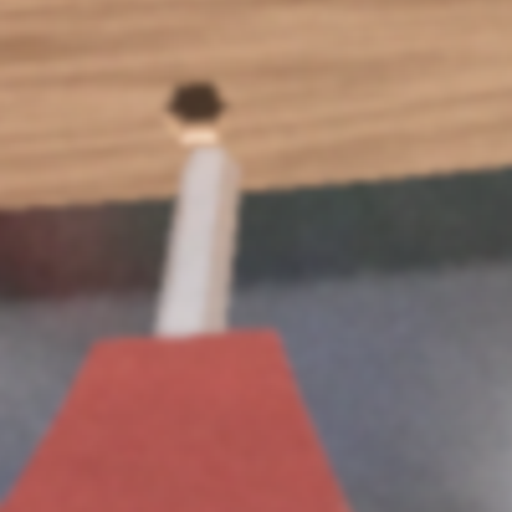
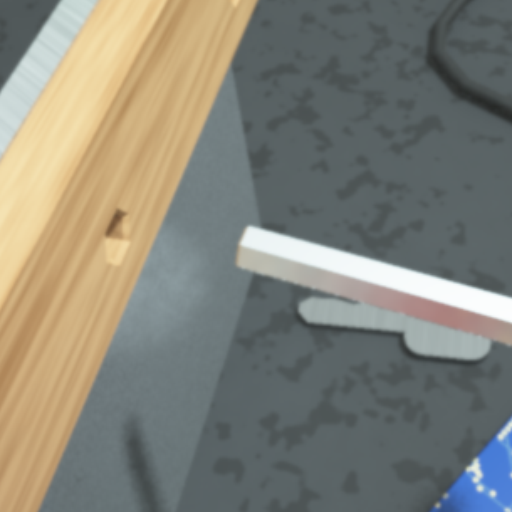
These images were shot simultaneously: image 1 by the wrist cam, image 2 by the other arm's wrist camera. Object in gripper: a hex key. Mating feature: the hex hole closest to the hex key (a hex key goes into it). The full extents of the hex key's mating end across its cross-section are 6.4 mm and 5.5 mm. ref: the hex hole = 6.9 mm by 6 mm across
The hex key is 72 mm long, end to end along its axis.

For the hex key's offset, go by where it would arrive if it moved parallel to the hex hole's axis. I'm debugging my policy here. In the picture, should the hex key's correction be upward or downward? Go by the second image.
Downward
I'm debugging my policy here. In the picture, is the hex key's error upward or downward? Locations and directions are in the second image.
Upward
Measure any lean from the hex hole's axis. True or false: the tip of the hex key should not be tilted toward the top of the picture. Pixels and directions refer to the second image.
True
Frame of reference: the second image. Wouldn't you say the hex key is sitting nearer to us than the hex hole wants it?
No
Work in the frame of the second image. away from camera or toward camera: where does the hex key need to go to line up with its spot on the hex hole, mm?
toward camera, 1.4 mm
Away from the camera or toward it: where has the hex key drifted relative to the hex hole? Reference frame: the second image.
Away from it
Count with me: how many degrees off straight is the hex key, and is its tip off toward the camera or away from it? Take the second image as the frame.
3 degrees, toward the camera.
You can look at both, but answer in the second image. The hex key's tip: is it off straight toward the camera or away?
Toward, by 3°.
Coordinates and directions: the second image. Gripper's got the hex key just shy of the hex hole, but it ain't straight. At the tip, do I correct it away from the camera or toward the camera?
Away
